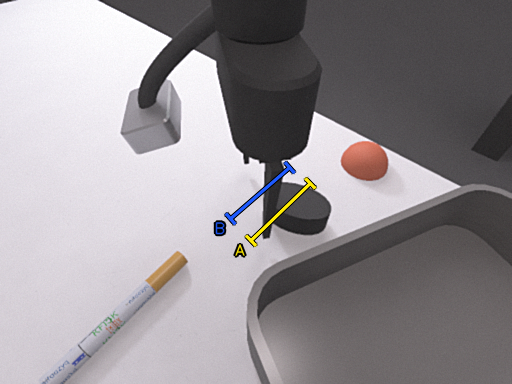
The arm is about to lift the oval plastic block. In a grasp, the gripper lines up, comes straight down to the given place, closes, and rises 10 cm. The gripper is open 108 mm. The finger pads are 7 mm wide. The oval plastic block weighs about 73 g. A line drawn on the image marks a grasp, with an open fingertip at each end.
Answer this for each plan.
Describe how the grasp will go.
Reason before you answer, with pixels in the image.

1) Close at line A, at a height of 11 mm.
Open fingertips: [251, 240] and [310, 183]
Way in: clear.
The fingers overlap it by 20 mm from their tips.
Width at the pads: 45 mm
Once gripped, the pads press on it about 10° from head-on.
Weight: about 73 g
Center of mass: [295, 208], 12 mm horizontally from the middle of where it's gripped
The pads can hold that.
Answer: It's held firmly, and lifts cleanly.
